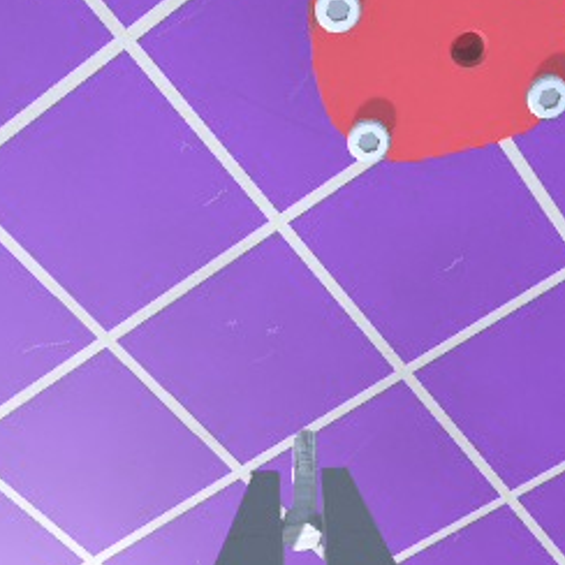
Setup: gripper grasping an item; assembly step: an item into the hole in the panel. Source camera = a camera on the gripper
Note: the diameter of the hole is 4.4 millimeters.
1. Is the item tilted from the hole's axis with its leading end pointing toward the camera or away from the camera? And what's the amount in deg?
0.4° toward
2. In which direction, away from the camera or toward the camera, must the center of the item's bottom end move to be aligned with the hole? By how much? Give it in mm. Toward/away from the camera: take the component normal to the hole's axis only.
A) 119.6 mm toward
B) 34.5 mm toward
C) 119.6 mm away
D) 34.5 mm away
B
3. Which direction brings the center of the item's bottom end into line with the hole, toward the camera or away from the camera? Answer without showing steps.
Toward
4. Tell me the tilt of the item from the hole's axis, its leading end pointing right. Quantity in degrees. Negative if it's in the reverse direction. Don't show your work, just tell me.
2.7
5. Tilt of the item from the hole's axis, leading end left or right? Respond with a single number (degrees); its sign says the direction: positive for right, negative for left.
2.7
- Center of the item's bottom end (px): (304, 437)
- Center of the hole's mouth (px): (469, 48)
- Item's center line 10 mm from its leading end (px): (303, 487)
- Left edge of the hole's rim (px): (454, 51)
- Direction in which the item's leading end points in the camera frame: [-0.01, -0.53, 0.85]
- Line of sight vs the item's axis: 38.5°
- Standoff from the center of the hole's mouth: 37.1 mm
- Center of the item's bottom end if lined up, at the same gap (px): (523, 141)
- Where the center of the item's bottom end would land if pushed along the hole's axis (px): (298, 299)
